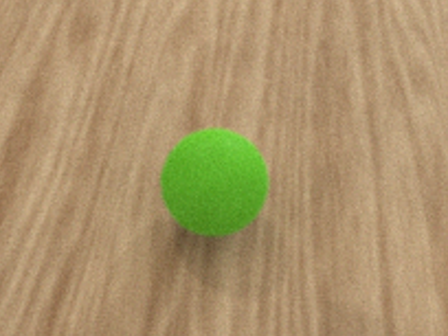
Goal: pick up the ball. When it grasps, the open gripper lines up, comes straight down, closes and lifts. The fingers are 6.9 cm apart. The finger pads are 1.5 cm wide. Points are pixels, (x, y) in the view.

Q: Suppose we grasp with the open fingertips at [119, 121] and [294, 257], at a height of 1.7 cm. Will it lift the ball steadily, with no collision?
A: Yes.
